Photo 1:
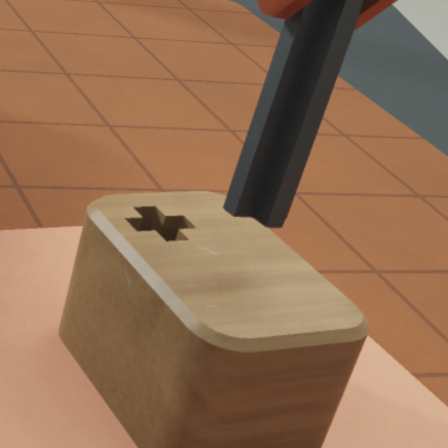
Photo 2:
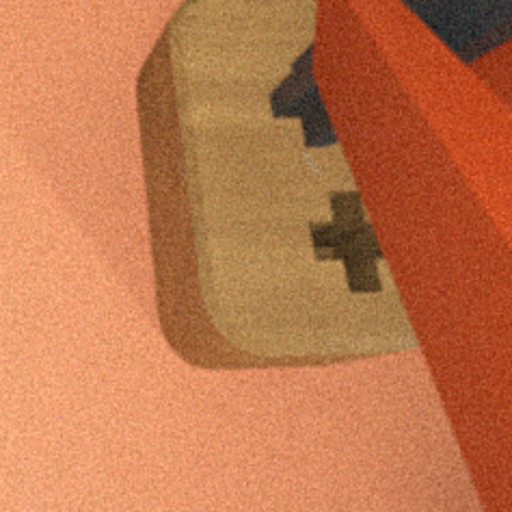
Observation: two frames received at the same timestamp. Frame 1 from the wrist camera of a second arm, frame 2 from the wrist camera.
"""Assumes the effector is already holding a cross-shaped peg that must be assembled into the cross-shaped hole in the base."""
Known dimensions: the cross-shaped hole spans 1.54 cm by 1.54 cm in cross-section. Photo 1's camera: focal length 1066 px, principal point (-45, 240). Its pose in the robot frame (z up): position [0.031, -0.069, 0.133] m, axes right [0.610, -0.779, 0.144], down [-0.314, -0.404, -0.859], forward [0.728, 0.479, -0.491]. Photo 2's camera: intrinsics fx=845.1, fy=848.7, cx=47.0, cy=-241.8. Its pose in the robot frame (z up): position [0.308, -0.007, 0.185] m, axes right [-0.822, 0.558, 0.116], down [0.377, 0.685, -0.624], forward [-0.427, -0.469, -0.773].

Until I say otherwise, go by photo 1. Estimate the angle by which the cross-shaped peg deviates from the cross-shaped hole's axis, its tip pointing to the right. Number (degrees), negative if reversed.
-1.4
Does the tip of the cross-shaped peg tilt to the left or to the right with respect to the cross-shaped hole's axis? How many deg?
1.4° left
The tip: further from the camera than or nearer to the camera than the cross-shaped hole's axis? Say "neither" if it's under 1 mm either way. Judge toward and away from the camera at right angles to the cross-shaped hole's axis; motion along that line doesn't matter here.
Nearer
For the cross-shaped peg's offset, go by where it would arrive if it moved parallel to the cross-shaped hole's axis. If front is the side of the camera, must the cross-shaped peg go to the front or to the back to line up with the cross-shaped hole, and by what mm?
To the back, 9.4 mm.
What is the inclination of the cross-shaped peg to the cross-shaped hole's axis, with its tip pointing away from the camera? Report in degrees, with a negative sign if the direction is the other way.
-7.7
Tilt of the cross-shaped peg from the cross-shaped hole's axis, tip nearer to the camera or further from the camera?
Nearer
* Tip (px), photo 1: (254, 215)
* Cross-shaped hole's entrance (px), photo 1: (160, 223)
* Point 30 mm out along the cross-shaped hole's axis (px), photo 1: (194, 98)
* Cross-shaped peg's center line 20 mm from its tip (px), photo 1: (285, 123)
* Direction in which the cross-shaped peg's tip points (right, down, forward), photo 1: [-0.21, 0.90, 0.38]
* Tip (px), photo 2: (308, 105)
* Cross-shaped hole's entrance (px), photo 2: (354, 240)
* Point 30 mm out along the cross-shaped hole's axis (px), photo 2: (435, 201)
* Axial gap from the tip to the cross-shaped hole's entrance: 12.2 mm
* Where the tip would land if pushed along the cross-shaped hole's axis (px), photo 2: (285, 125)
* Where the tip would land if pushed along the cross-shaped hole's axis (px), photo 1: (237, 265)
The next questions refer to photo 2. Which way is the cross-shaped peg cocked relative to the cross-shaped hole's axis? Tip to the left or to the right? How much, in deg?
5.7° right
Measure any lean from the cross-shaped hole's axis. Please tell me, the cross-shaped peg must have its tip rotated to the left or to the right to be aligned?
To the left.
